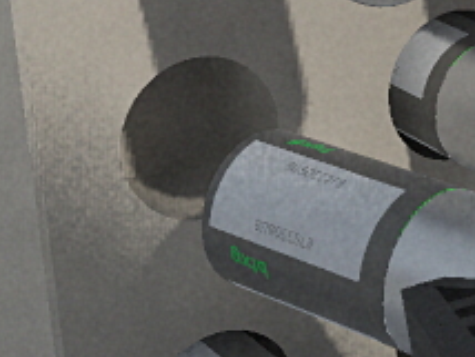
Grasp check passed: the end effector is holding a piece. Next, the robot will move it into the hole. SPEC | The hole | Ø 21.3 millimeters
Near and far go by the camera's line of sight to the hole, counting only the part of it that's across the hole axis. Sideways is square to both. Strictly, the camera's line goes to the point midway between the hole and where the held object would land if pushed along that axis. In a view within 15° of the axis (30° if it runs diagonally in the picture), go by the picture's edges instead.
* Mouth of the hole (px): [201, 139]
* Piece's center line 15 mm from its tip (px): [359, 243]
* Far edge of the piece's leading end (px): [304, 239]
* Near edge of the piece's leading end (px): [213, 172]
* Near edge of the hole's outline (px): [137, 96]
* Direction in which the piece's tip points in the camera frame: [-0.81, -0.28, 0.51]
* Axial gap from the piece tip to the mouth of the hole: 2.44 cm
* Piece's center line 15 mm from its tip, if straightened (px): [326, 252]
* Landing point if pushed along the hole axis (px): [167, 143]
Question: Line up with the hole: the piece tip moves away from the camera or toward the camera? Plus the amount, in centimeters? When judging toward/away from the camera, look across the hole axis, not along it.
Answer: 0.36 cm away
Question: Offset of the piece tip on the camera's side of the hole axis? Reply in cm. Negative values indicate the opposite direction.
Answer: 0.36
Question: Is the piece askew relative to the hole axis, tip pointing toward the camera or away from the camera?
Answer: Toward
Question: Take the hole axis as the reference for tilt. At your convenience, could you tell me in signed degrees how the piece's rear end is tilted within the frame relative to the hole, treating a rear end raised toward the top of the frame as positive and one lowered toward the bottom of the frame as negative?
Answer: +11°
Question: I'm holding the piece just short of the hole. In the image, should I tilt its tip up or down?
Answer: Up
